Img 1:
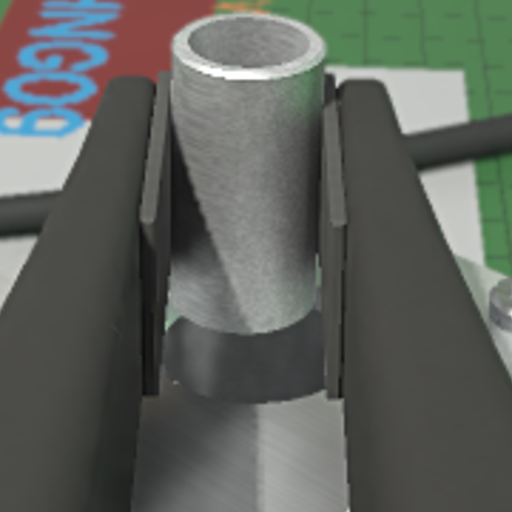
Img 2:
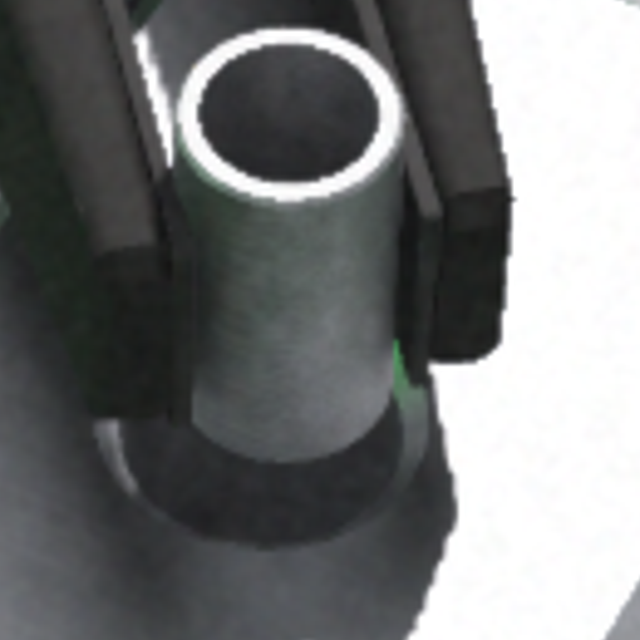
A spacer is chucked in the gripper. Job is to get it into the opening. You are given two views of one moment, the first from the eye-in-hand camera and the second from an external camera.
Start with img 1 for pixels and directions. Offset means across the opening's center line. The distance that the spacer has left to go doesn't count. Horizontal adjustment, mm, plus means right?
1.0 mm
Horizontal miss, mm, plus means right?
-1.0 mm
